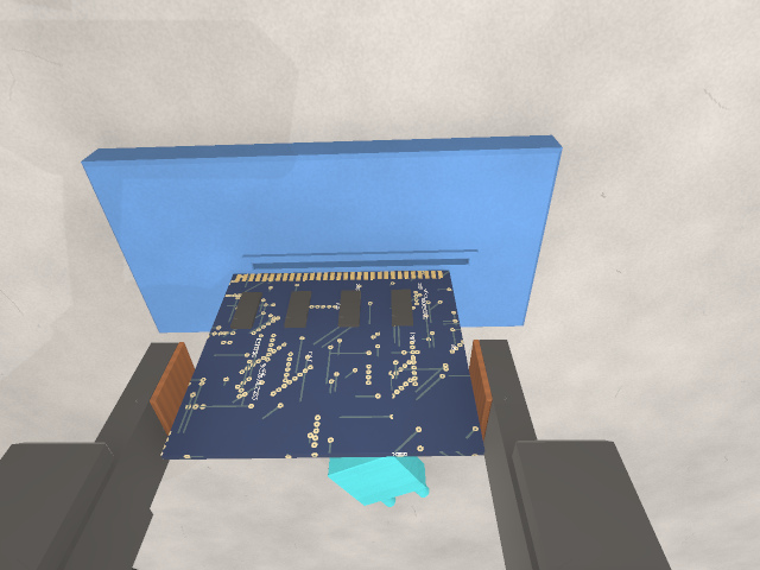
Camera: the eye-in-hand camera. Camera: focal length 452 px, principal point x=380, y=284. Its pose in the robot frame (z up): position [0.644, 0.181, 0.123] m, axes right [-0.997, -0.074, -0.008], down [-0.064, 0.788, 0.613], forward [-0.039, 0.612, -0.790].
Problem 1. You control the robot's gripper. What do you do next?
Shift the gripped workpiece 5.4 mm right and 2.4 mm toward the camera. Then push it straight in.
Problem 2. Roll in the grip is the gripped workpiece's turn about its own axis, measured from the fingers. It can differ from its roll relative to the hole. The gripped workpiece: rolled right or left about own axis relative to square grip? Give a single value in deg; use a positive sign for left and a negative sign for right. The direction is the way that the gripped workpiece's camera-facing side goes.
0
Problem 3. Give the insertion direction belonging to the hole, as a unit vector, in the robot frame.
[0.00, 0.00, -1.00]
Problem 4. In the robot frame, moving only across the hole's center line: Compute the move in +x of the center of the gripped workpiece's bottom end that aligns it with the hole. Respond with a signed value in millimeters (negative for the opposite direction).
-5.5
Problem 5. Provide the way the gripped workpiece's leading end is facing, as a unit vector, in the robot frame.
[0.01, -0.03, -1.00]
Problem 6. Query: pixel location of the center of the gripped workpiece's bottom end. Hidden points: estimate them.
x=341, y=273
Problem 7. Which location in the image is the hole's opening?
x=360, y=264
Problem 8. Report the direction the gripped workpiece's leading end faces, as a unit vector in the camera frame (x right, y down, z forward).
[0.00, -0.64, 0.77]
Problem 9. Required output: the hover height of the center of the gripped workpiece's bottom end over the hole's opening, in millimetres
2.2 mm
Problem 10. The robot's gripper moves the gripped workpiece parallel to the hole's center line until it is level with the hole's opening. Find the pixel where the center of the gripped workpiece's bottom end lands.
x=341, y=269
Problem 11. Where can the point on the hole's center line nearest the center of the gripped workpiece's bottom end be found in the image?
x=359, y=268
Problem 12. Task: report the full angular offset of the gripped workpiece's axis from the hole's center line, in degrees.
2°
